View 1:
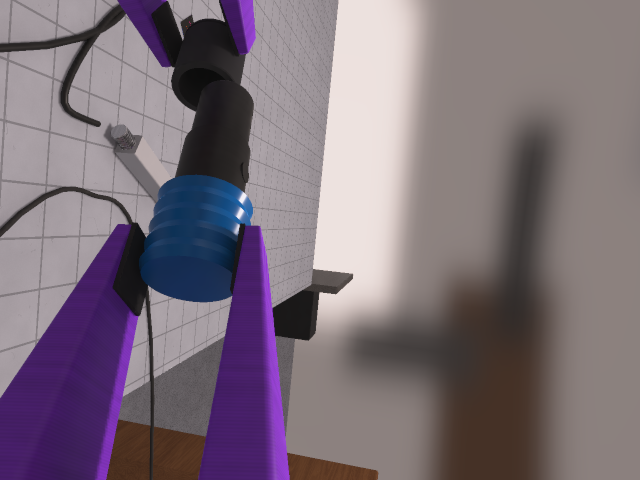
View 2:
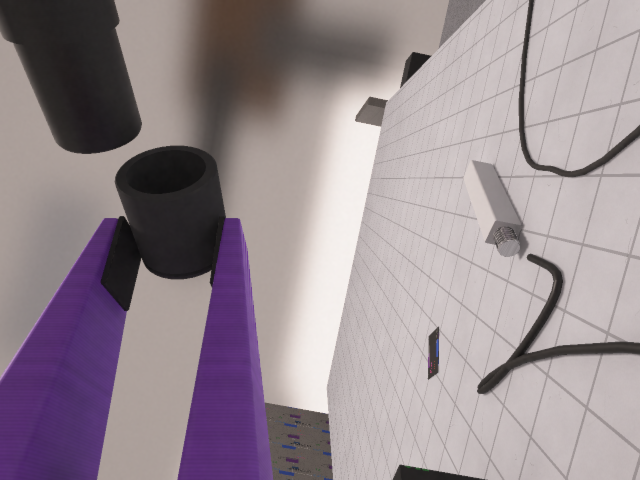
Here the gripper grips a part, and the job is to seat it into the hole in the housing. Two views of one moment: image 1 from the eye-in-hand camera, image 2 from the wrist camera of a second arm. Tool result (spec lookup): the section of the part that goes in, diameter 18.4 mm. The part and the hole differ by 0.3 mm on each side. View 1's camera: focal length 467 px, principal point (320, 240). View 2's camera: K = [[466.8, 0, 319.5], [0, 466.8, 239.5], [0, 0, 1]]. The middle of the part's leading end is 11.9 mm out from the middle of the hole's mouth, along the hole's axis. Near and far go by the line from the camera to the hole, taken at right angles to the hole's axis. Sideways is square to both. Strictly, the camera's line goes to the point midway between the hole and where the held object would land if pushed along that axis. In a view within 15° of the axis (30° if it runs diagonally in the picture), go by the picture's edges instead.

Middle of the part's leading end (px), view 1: (227, 101)
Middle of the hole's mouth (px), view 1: (205, 90)
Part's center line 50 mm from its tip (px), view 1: (203, 218)
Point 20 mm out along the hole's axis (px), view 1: (195, 128)
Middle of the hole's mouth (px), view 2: (166, 170)
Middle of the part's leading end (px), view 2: (100, 132)
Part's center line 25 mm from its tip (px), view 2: (58, 13)
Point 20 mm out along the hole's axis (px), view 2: (145, 92)
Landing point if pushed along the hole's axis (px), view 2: (115, 177)
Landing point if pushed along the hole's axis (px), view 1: (231, 79)

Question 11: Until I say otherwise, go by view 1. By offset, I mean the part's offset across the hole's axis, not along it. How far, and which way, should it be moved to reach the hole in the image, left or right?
8.4 mm left
